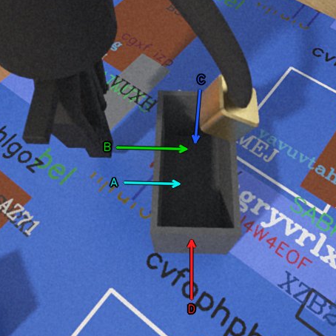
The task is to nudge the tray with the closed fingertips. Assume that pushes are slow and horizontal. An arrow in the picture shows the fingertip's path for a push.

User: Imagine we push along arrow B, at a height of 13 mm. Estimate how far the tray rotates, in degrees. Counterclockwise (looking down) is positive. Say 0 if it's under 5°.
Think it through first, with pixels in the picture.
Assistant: The push goes from (117, 147) to (186, 149).
In the picture, it goes mostly right.
The center of mass is at (192, 176). Projected to the push's height, it's at (191, 182).
The push's line passes above the center of mass.
Pushing right, above the center of mass, turns it clockwise.
Answer: -23
